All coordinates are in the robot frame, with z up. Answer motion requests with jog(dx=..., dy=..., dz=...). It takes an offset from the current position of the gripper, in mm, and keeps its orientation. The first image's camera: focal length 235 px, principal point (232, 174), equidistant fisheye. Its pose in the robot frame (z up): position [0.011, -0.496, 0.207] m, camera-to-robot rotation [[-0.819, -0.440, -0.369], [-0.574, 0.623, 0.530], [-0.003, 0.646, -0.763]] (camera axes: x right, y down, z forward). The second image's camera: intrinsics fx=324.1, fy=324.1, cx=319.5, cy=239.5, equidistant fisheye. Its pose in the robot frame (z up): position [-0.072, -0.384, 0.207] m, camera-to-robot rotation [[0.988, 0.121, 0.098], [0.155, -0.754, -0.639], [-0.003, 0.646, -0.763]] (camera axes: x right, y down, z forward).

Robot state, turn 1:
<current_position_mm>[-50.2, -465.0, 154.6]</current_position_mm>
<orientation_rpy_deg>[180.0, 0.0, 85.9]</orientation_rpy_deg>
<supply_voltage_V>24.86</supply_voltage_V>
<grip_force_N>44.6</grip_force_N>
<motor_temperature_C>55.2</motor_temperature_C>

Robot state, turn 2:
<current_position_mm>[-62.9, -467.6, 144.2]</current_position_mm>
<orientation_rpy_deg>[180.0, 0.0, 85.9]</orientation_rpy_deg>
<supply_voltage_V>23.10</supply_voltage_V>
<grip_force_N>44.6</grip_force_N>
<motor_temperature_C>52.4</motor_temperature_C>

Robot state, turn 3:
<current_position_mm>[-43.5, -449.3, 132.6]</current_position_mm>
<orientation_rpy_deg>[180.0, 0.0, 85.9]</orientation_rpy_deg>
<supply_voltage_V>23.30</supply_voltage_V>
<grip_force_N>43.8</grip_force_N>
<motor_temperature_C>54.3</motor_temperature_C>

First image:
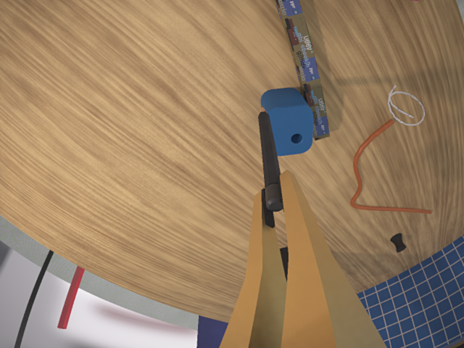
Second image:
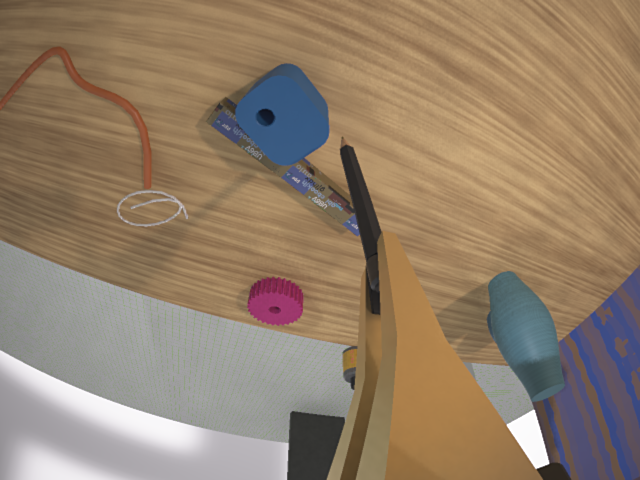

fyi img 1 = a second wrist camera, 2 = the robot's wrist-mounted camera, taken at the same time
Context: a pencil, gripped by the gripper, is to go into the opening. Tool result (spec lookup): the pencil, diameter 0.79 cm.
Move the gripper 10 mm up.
jog(dx=0.0, dy=0.0, dz=10.0)
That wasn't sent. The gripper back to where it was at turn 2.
jog(dx=-19.4, dy=-18.3, dz=11.6)
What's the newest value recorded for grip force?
43.8 N
